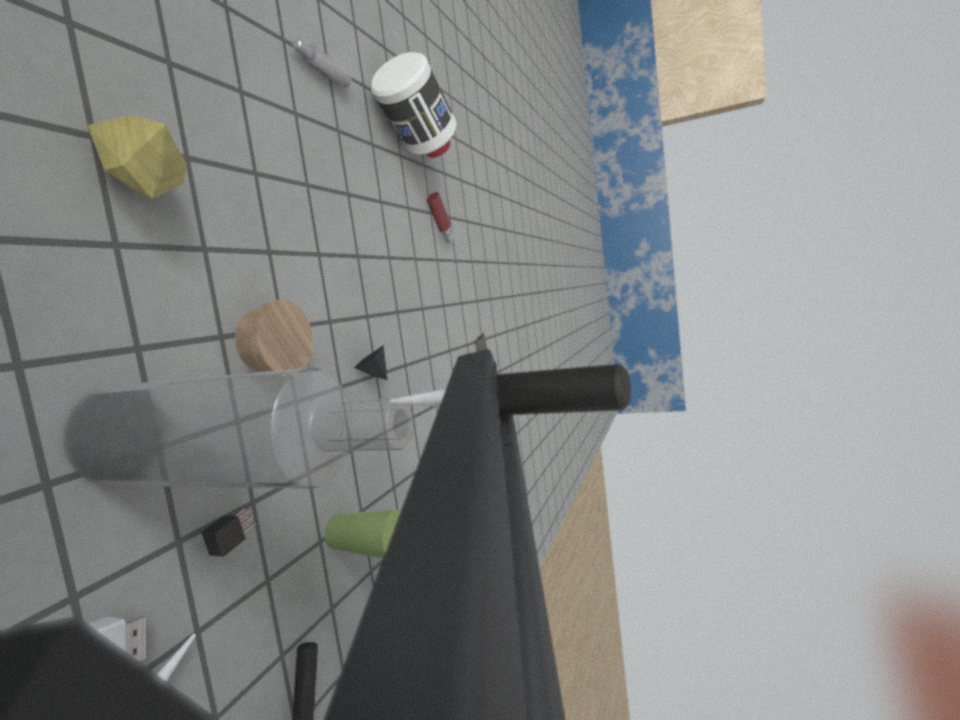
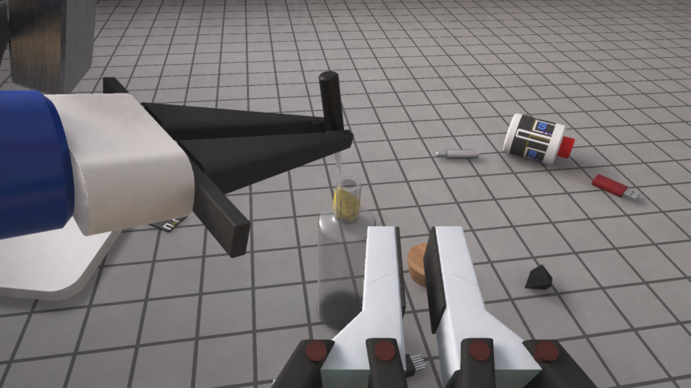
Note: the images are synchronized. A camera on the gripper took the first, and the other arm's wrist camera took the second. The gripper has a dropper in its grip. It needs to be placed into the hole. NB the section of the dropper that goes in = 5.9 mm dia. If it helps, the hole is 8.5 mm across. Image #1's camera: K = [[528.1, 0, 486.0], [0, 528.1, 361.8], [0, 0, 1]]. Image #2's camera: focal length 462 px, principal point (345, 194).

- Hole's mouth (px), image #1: (401, 423)
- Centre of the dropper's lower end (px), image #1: (391, 401)
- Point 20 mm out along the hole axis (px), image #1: (466, 421)
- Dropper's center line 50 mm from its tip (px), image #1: (565, 390)
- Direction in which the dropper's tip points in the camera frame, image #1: [-0.87, 0.09, 0.48]
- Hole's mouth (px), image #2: (349, 183)
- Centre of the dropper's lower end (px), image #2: (340, 176)
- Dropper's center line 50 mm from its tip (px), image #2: (331, 99)
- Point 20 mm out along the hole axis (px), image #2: (350, 154)
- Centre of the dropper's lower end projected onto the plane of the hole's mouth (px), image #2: (340, 176)
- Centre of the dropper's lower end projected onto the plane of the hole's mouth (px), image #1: (390, 401)

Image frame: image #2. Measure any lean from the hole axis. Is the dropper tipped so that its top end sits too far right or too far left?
left

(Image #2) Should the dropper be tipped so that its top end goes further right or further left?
right

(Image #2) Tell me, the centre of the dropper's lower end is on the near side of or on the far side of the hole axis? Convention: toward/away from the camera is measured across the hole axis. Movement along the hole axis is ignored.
Far side

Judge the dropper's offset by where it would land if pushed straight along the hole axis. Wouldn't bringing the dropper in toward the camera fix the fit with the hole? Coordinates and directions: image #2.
Yes

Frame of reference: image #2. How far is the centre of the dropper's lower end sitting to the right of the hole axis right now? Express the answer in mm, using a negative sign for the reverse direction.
-5

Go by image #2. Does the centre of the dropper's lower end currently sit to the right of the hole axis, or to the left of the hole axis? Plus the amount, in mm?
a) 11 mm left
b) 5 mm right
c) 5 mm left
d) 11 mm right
c
